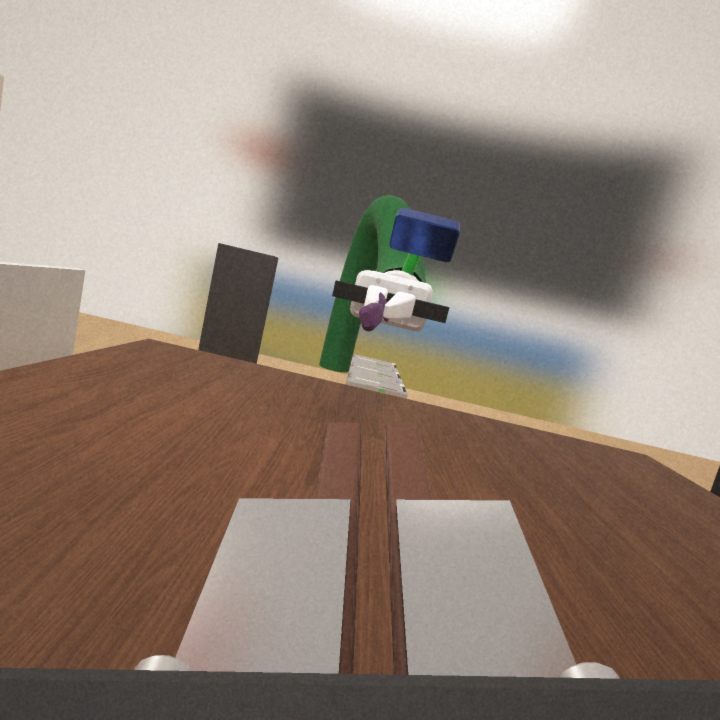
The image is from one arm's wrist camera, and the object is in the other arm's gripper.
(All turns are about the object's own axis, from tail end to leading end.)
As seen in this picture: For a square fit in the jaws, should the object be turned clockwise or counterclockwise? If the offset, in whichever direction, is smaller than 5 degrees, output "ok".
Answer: Clockwise
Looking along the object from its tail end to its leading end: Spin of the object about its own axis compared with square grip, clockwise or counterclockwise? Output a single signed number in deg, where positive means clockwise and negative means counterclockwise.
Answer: 27.1
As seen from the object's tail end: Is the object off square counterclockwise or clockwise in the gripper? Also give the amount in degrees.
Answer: Clockwise, 27.1 degrees
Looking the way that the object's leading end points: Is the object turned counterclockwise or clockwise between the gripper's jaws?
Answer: Clockwise
